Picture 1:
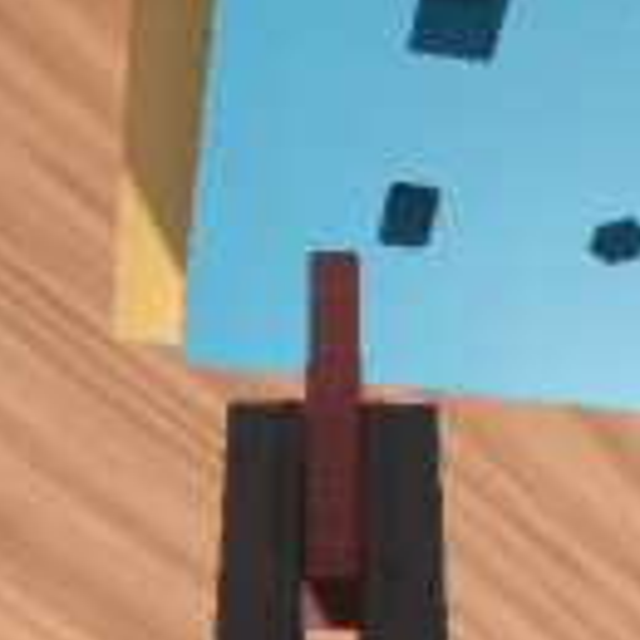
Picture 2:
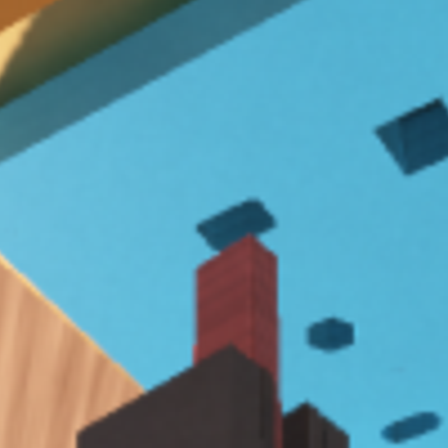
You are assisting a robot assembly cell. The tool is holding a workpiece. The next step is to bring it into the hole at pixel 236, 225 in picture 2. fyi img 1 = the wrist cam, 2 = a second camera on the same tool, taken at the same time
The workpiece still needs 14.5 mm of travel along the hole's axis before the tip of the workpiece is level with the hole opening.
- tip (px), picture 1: (334, 282)
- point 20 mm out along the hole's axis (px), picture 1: (414, 376)
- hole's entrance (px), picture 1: (408, 216)
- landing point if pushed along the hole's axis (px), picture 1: (334, 167)
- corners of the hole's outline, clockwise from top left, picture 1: (390, 181), (443, 187), (426, 250), (375, 244)
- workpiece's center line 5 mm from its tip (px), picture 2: (236, 303)
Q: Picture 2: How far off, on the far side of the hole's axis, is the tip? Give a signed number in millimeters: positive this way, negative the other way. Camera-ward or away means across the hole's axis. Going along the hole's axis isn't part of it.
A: -9.1
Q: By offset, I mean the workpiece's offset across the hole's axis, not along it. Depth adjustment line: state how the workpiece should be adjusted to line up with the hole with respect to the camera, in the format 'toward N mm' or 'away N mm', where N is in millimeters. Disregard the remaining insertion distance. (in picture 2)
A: away 9.1 mm
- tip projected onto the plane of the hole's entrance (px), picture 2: (234, 159)
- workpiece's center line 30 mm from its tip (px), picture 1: (331, 573)
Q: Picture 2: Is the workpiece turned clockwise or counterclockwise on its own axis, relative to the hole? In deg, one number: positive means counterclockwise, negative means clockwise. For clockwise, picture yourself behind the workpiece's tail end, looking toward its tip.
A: 8
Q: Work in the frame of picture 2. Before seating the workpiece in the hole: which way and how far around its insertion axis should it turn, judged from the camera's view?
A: clockwise 8°
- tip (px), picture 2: (236, 264)
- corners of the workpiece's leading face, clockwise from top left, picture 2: (192, 269), (250, 233), (280, 258), (222, 293)
